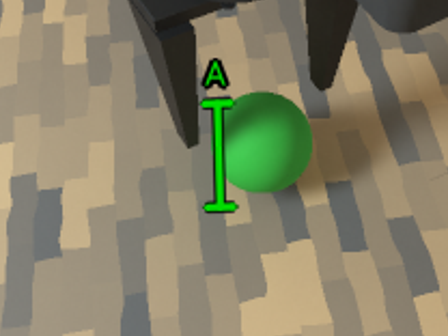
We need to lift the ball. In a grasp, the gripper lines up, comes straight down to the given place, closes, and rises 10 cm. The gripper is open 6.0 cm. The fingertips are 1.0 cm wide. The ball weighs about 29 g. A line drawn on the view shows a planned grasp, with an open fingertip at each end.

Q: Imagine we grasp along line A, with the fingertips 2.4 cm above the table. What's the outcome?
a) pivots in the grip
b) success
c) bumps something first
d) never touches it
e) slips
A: e
